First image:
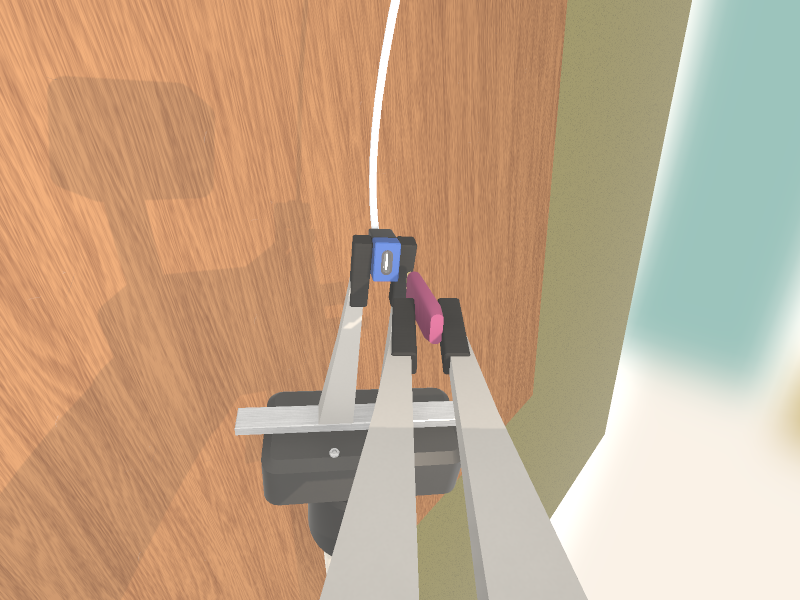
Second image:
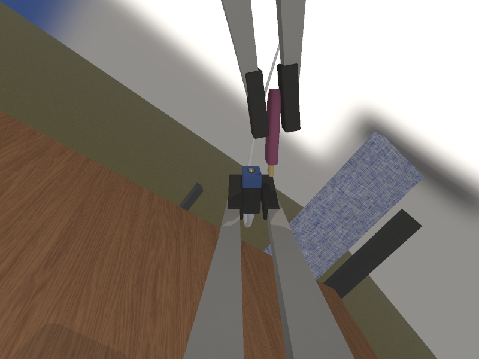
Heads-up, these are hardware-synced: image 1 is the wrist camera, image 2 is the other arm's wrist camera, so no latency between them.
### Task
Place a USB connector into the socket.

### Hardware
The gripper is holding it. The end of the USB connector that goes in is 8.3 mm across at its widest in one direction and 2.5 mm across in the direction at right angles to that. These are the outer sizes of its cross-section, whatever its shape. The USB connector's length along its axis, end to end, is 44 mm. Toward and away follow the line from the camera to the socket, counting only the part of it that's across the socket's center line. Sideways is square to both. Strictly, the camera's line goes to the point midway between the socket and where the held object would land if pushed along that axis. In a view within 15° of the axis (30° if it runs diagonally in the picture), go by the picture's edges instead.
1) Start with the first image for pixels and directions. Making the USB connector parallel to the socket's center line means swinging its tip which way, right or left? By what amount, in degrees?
0.0 degrees

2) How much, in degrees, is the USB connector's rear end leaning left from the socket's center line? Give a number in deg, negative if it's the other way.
0.0

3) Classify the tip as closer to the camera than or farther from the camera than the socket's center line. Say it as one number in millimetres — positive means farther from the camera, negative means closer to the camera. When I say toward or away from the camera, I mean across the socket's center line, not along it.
11.4

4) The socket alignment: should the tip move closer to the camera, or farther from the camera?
closer
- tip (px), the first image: [409, 281]
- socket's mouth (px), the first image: [386, 262]
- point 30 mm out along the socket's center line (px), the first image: [400, 290]
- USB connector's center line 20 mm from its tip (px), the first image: [420, 300]
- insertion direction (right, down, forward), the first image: [-0.16, -0.37, 0.91]
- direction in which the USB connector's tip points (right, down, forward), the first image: [-0.16, -0.37, 0.91]
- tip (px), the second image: [270, 174]
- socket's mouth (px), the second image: [251, 170]
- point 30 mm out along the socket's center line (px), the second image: [252, 116]
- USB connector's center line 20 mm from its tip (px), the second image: [272, 137]
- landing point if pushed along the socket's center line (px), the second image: [270, 174]
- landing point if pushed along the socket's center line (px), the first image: [409, 281]
